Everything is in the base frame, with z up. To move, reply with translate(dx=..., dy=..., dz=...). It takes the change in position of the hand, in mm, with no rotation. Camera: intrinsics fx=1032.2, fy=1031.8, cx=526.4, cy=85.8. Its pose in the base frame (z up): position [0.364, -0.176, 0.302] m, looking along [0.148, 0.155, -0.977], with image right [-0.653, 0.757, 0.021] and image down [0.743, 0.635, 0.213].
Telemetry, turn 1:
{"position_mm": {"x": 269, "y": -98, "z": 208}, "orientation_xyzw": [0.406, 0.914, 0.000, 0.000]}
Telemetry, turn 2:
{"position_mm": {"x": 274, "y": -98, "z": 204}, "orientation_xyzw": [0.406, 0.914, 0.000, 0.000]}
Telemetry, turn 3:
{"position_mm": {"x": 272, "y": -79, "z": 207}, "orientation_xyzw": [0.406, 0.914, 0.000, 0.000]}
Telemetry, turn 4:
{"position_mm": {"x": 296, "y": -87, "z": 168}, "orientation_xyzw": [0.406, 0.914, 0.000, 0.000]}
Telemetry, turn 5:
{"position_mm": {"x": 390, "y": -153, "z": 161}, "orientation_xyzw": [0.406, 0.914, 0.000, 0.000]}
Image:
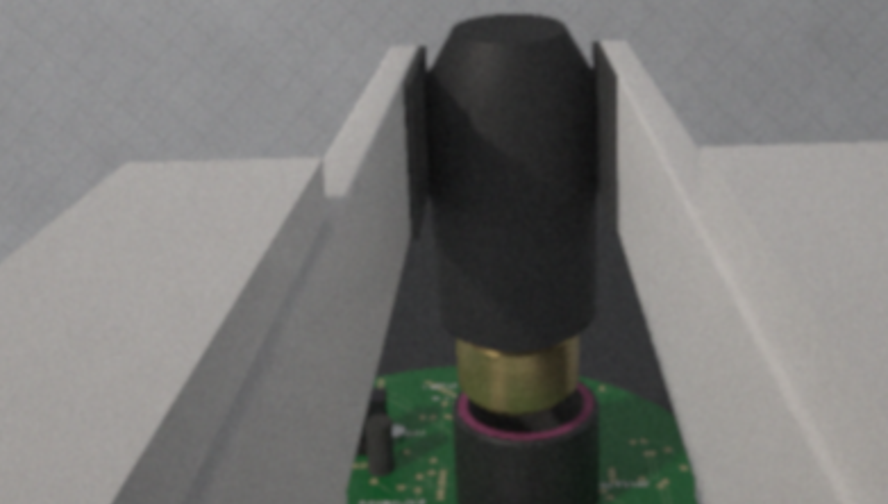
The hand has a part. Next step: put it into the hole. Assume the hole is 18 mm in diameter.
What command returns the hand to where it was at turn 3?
translate(dx=-118, dy=74, dz=46)
